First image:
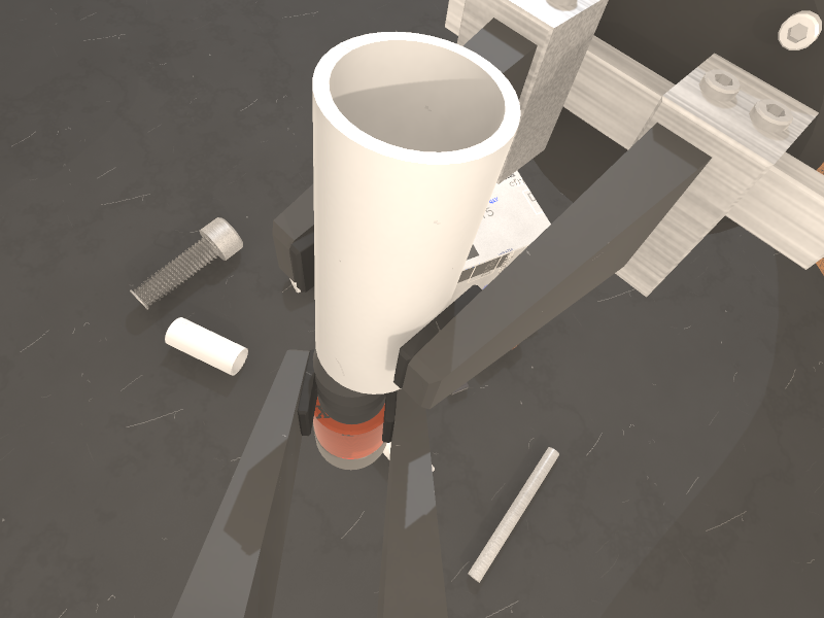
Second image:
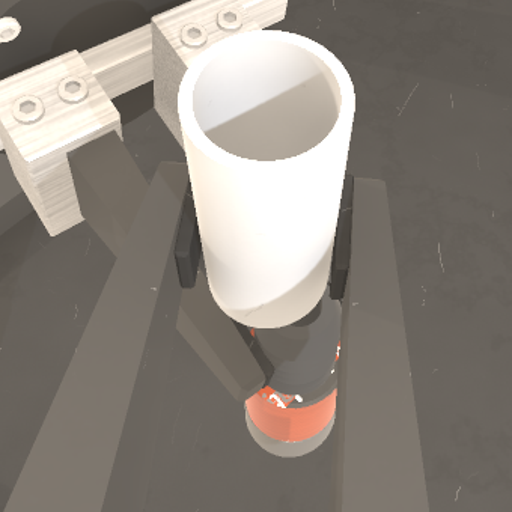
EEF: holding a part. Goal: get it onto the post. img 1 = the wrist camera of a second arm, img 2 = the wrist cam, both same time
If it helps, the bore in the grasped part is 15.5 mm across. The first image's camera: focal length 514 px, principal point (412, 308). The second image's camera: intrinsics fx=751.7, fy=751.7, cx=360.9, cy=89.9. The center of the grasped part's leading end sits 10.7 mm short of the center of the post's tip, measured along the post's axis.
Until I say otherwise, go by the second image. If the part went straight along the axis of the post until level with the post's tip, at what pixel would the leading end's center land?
(268, 299)
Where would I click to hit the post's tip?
(299, 304)
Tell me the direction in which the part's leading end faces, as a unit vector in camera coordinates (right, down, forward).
[-0.10, 0.59, 0.80]
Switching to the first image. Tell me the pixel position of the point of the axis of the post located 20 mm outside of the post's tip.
(354, 289)
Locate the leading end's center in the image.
(373, 341)
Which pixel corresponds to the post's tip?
(353, 347)
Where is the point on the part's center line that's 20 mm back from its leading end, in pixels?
(387, 266)
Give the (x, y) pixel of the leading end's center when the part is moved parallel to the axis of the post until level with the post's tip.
(370, 368)
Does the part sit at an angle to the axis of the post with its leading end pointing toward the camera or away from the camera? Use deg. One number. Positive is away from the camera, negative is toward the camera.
-3
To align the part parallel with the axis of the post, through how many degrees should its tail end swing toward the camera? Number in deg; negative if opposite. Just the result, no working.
+3
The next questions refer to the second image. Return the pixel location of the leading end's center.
(268, 269)
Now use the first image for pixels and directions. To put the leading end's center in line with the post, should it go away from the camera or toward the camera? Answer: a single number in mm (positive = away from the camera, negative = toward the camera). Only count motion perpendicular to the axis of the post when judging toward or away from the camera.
+3.9
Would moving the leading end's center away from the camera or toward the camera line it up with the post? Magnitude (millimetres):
3.9 mm away
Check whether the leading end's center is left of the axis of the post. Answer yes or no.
no
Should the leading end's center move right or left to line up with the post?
left
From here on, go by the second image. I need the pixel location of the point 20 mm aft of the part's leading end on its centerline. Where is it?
(268, 209)
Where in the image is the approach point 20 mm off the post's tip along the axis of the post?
(304, 244)
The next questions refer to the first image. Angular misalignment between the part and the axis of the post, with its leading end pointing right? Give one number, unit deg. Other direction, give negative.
-3
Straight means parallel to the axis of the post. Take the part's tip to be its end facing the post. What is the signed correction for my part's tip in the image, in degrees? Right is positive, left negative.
3°
